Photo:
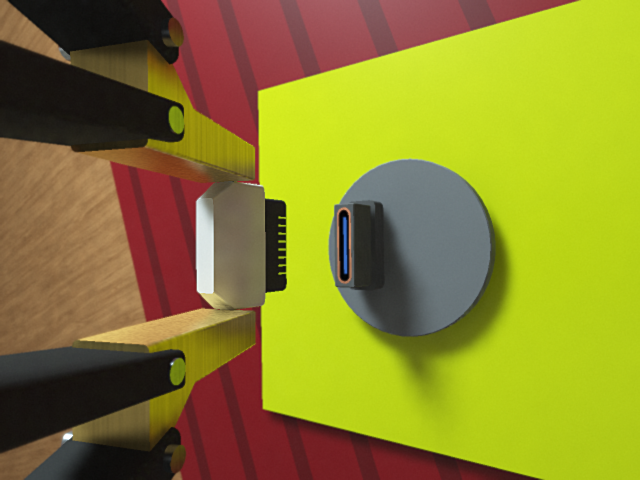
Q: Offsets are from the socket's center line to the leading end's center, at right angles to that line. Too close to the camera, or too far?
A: Too close.
